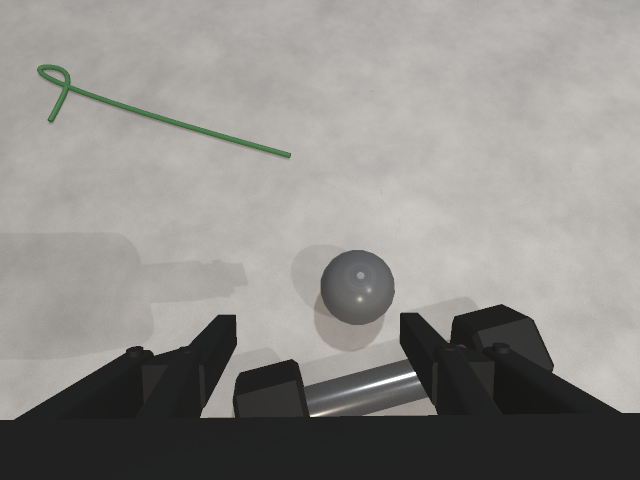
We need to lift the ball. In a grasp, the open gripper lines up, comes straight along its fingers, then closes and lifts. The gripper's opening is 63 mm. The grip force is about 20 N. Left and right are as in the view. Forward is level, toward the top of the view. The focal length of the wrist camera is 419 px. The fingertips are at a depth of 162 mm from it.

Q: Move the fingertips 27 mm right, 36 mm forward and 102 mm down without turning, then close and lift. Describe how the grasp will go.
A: It's held firmly, and lifts cleanly.

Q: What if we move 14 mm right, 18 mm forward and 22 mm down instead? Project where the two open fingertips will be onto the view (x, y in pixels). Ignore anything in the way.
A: (279, 300) and (419, 299)

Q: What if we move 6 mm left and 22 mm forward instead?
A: (227, 275) and (382, 273)

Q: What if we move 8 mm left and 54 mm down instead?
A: (239, 350) and (364, 349)

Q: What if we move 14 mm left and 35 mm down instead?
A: (219, 344) and (356, 343)
